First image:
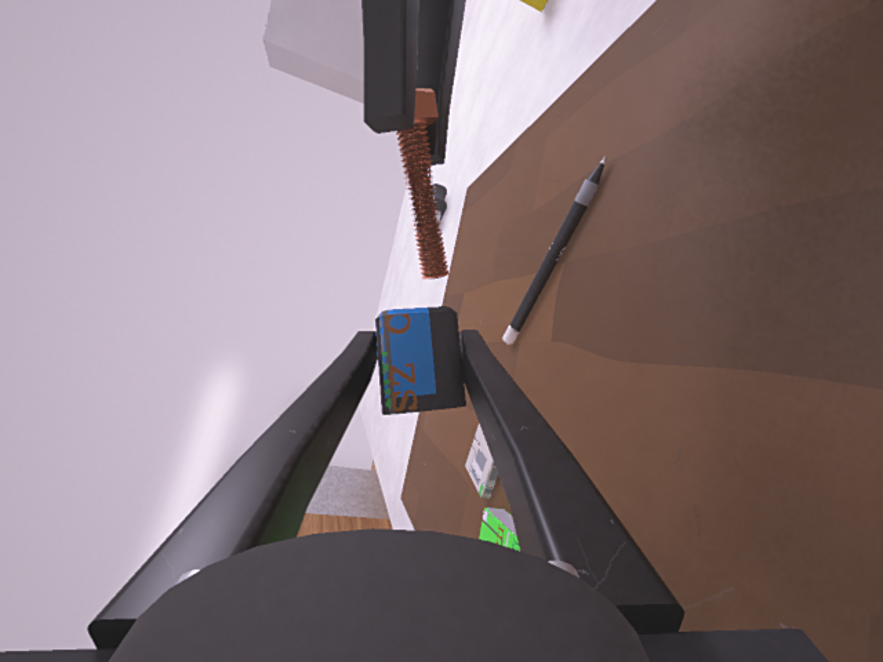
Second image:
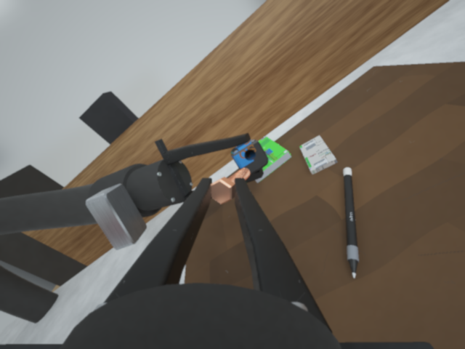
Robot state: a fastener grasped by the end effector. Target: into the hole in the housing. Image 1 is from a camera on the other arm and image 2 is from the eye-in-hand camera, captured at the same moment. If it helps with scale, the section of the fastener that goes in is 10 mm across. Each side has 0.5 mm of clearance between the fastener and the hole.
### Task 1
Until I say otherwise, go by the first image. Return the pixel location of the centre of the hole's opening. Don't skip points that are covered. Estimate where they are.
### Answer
(405, 314)
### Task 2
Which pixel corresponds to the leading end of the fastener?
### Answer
(435, 276)
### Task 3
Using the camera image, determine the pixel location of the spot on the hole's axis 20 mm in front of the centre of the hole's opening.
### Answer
(401, 263)
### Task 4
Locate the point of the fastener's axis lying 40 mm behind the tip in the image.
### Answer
(414, 149)
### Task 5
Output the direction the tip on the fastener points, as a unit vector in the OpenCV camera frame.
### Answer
[0.16, 0.93, 0.33]
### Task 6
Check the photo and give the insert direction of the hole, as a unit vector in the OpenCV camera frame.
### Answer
[0.09, 0.99, -0.13]
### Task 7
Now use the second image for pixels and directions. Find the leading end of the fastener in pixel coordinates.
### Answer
(245, 173)
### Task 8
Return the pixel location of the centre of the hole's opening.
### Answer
(250, 155)
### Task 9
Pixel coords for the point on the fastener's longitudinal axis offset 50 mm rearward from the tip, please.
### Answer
(223, 190)
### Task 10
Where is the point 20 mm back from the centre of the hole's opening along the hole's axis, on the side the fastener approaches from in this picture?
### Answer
(254, 156)
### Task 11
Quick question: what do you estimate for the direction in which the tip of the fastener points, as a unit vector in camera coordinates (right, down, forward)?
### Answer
[0.36, -0.24, 0.90]
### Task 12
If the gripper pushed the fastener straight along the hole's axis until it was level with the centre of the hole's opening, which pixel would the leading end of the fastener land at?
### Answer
(243, 171)
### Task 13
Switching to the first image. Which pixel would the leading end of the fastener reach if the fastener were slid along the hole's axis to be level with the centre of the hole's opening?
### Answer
(438, 305)
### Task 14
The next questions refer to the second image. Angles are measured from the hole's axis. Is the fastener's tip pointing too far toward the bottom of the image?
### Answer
No
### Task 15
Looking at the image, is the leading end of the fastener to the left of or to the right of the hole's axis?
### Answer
left
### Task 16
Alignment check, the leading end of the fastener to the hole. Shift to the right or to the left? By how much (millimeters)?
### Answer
right, 6.1 mm
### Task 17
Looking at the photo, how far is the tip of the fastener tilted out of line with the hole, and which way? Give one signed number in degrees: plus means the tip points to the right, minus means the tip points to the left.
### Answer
26.5°
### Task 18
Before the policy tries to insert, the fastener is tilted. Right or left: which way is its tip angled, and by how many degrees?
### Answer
Right, 26.5 degrees
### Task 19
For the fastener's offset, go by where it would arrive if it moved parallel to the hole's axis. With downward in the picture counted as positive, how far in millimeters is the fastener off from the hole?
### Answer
+15.7 mm
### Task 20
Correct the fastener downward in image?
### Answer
No
